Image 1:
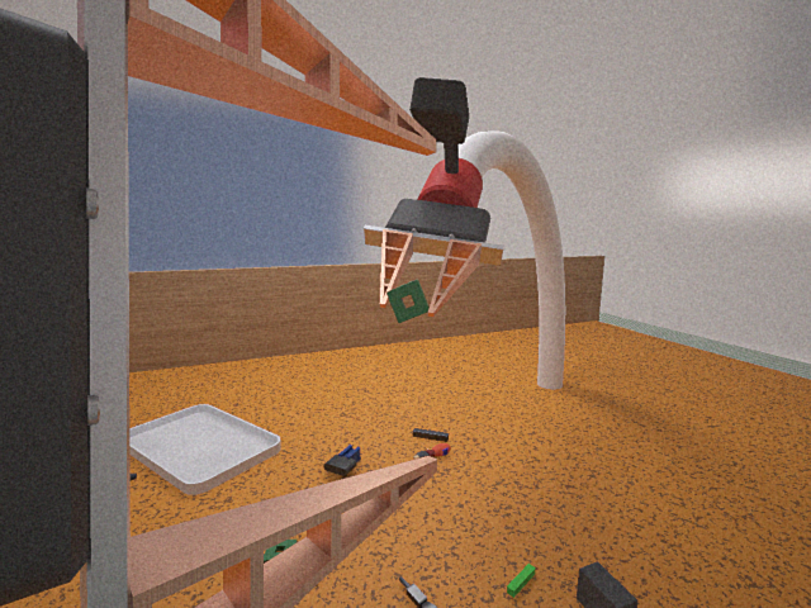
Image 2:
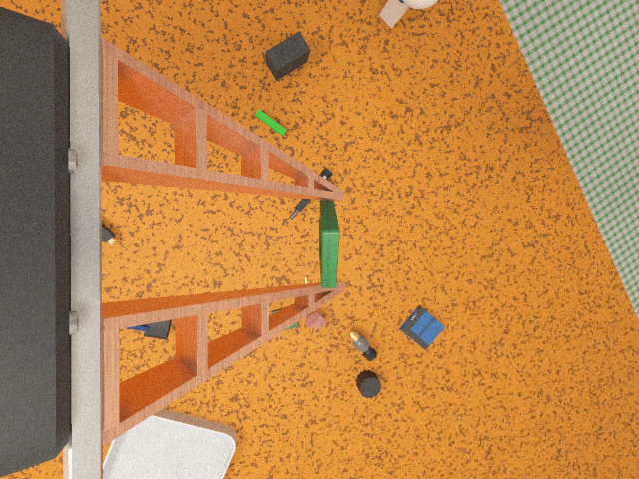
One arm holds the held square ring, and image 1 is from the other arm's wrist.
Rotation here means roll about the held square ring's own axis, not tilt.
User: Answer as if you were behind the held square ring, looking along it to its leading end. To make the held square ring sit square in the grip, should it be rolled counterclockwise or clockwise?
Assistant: Counterclockwise

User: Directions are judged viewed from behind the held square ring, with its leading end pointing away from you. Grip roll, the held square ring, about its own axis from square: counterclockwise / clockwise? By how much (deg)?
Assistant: Clockwise, 31.6°
